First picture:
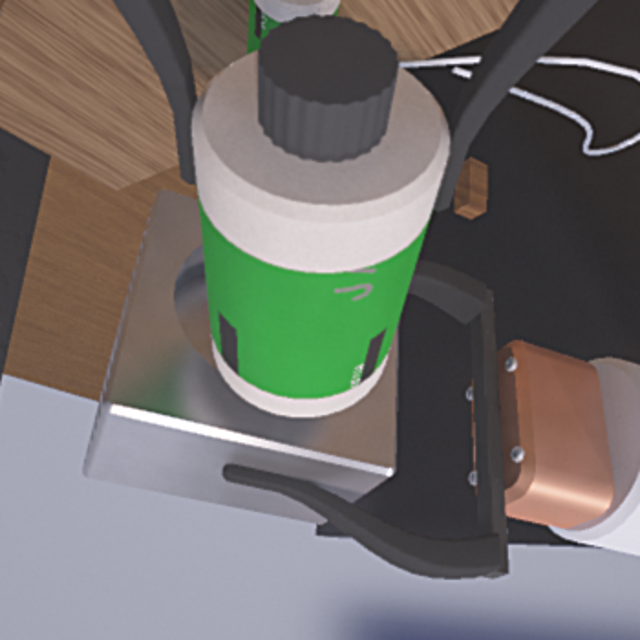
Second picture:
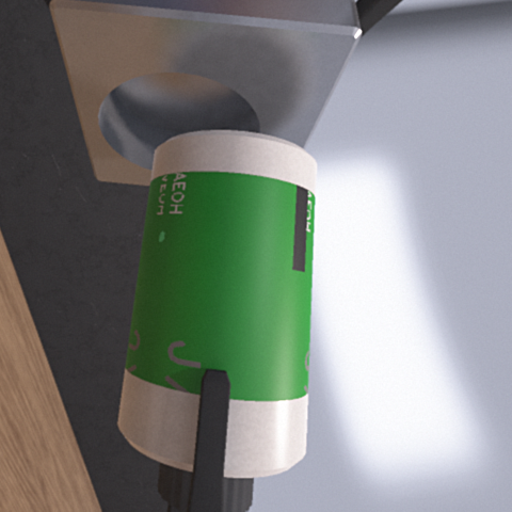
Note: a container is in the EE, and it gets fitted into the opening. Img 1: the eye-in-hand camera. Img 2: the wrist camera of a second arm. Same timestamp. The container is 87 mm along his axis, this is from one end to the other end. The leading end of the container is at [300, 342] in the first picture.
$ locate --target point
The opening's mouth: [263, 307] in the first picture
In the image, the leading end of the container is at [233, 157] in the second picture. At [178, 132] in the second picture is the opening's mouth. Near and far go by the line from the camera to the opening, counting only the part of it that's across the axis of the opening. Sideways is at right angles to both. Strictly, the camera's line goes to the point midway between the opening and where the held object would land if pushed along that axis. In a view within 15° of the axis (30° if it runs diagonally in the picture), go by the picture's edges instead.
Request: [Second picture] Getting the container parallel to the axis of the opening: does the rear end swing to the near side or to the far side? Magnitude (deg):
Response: 17 degrees to the near side

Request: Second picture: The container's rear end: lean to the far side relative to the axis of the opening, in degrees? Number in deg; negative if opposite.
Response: 17

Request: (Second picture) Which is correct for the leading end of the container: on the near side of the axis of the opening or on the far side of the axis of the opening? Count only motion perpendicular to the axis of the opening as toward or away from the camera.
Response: near side

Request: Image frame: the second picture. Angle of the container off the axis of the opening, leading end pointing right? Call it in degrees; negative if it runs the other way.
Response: 1

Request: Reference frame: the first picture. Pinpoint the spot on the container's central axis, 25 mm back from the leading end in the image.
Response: [306, 286]

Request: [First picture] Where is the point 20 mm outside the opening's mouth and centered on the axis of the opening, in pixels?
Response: [286, 269]

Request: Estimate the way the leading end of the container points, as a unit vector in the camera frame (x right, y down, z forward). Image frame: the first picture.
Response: [-0.07, 0.51, 0.86]

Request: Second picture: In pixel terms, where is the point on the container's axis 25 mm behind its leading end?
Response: [226, 241]

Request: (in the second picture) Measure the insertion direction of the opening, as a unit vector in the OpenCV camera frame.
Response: [0.09, -0.85, 0.52]

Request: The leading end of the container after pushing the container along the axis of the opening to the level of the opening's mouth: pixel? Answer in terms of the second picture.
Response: [235, 122]

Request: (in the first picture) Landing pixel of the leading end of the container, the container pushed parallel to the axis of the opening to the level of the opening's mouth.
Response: [283, 365]

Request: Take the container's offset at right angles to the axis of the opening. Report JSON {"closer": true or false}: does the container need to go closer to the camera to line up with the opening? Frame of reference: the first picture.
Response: {"closer": false}

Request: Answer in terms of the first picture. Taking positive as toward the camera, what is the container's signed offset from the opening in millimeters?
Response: +13.1 mm

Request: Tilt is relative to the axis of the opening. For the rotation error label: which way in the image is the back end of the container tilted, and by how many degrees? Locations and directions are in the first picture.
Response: Left, 17°

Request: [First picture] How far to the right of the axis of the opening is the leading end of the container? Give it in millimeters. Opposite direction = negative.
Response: 14.0

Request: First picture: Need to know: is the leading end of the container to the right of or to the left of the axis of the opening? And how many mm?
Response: 14.0 mm right
